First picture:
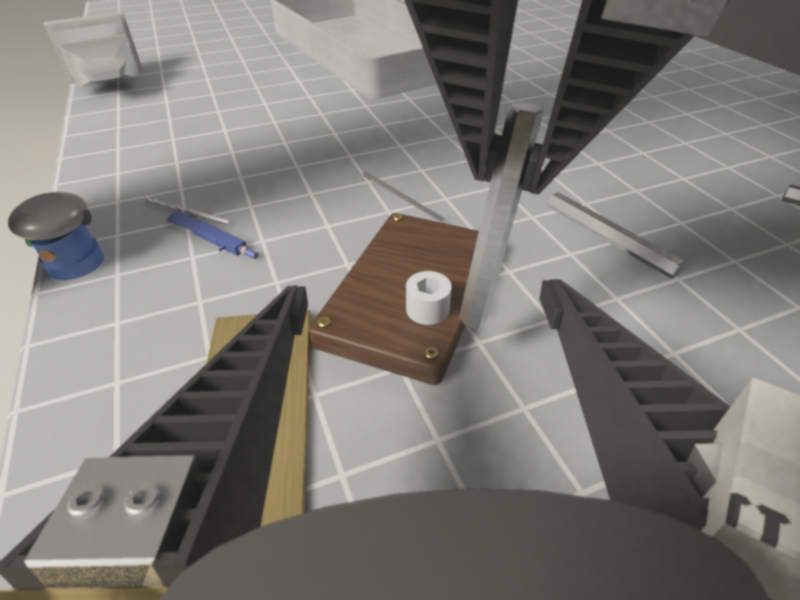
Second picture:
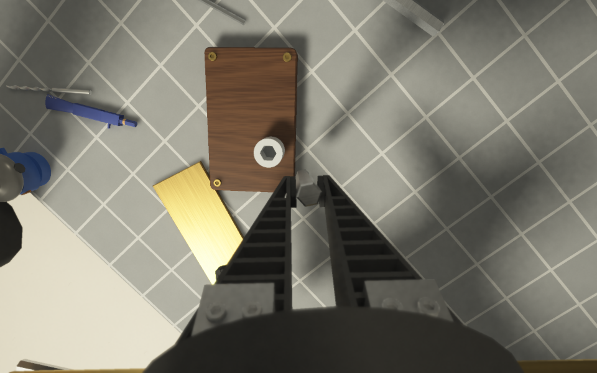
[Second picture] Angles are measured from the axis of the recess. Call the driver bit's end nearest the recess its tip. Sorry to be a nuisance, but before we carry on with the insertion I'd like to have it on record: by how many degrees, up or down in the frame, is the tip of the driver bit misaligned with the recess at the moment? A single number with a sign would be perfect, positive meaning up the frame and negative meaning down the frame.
-7.7°
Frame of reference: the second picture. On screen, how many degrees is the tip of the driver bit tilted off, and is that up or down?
7.7°, down
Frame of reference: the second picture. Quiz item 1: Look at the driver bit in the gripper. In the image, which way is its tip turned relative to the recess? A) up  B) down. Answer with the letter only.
B
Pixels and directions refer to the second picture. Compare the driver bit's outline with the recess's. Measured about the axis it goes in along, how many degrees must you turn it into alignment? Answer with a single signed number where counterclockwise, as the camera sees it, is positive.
-13.5 degrees
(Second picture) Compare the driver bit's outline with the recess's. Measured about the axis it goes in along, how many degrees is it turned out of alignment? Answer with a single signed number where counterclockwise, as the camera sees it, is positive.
+13.5 degrees
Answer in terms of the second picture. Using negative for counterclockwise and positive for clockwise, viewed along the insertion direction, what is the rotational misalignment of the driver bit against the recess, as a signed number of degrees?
-13.5°
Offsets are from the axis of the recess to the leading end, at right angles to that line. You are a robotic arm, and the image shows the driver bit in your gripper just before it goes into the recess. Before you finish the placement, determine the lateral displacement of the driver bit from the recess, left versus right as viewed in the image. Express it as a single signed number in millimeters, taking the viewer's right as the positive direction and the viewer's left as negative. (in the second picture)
+21.2 mm
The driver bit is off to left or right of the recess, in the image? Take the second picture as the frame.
Right
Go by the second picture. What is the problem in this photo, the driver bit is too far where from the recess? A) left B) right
B
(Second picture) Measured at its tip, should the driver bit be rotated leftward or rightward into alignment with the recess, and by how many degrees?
Rightward, 4.5°
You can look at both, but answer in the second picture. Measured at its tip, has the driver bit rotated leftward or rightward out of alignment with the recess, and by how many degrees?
Leftward, 4.5°
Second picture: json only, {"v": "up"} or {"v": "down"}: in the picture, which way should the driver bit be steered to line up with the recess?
{"v": "up"}
